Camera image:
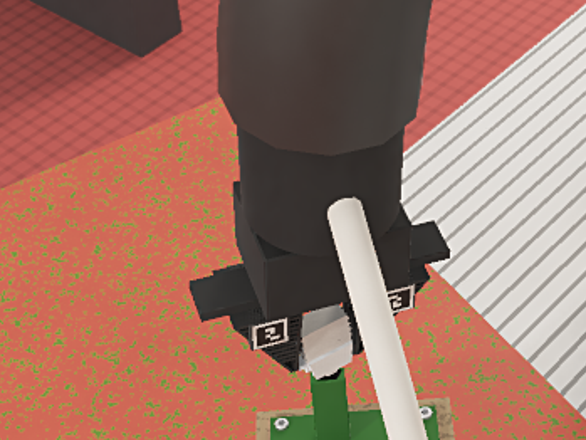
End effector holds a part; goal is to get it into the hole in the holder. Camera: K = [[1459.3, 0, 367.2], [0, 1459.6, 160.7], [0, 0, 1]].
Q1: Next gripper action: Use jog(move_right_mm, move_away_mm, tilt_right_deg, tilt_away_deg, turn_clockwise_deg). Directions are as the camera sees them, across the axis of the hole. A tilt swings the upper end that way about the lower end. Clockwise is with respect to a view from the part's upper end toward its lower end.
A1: jog(-1.5, -1.4, 4, 6, 25)
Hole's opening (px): (327, 375)
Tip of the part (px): (330, 371)
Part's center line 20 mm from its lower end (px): (324, 346)
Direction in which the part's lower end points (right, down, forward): [0.10, 0.68, 0.73]
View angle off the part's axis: 36 degrees
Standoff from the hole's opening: 0.5 mm
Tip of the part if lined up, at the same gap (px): (327, 374)
